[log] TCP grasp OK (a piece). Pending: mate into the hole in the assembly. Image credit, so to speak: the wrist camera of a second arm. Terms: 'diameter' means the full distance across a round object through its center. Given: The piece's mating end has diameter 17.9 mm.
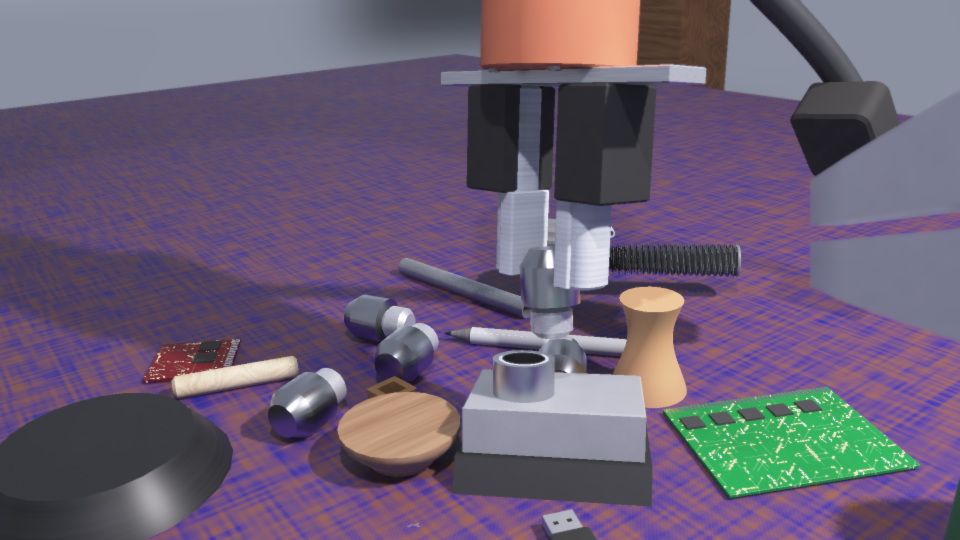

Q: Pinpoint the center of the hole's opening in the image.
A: (523, 358)
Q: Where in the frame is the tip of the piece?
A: (552, 335)
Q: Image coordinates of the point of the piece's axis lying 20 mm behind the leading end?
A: (550, 289)
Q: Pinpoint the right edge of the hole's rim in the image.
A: (545, 358)
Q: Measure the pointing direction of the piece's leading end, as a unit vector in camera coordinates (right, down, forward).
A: [0.05, 0.99, 0.12]
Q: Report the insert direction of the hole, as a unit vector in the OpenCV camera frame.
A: [0.00, 0.99, 0.17]
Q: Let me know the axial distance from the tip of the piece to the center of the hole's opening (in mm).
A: 8.3
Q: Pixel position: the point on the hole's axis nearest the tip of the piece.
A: (523, 339)
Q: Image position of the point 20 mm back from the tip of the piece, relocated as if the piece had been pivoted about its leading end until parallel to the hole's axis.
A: (552, 289)
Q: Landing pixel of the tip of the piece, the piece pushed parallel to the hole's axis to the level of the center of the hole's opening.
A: (552, 354)
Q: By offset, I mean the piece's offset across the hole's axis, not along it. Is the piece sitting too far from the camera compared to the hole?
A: Yes
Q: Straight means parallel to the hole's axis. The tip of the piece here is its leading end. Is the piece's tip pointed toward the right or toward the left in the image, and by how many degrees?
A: Toward the right, 3°
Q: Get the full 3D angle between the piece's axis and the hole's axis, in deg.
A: 4
